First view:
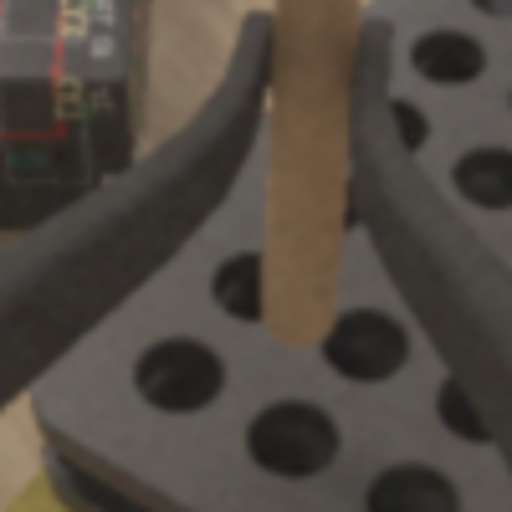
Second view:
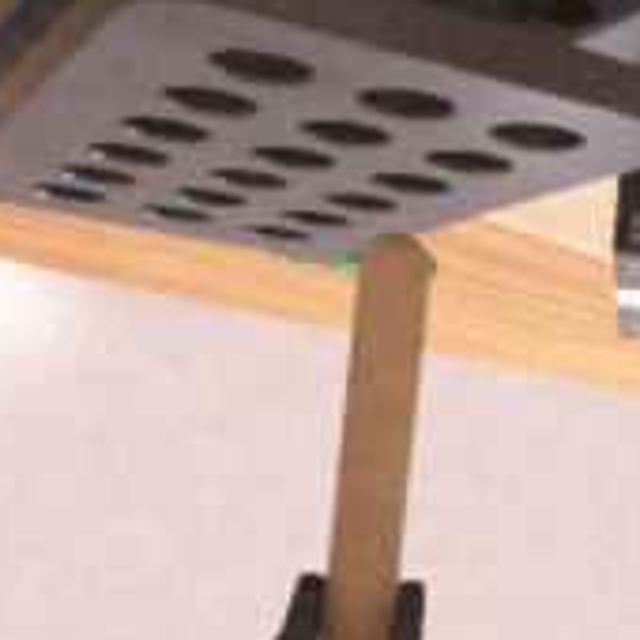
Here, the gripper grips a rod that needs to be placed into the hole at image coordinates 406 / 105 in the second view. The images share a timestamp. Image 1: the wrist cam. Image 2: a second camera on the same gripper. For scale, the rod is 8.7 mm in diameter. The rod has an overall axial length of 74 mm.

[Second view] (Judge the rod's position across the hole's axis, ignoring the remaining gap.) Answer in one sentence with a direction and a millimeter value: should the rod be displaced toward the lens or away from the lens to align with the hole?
It should be displaced 6.8 mm toward the lens.
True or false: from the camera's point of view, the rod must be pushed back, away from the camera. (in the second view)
False
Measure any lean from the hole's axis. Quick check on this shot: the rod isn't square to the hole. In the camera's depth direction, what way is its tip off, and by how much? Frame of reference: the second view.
Toward the camera, 3°
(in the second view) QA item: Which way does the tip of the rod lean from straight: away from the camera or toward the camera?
The tip leans 3° toward the camera.
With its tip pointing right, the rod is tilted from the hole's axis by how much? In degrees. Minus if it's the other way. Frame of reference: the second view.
1
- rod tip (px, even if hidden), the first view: [298, 333]
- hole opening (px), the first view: [293, 438]
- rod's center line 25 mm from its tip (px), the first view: [306, 194]
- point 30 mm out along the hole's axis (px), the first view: [294, 294]
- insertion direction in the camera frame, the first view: [-0.10, 0.73, 0.68]
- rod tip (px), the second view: [399, 233]
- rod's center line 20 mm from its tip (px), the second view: [381, 402]
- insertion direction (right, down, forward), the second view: [0.09, -1.00, -0.02]
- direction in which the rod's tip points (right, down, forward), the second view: [0.11, -0.99, -0.06]
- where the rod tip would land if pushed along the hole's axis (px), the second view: [408, 121]
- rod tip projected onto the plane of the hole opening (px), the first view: [297, 393]
